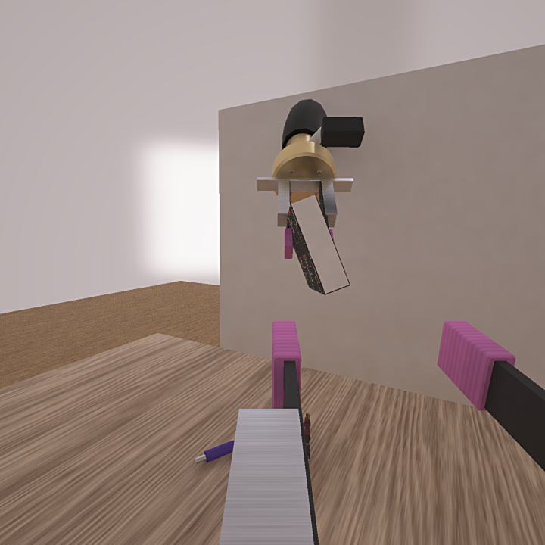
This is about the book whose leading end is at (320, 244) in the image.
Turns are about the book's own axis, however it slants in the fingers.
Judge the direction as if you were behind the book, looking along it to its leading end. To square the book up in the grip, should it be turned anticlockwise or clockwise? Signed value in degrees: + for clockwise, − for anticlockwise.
-22

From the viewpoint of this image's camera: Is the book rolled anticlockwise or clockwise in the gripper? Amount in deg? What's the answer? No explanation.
anticlockwise, 22 deg
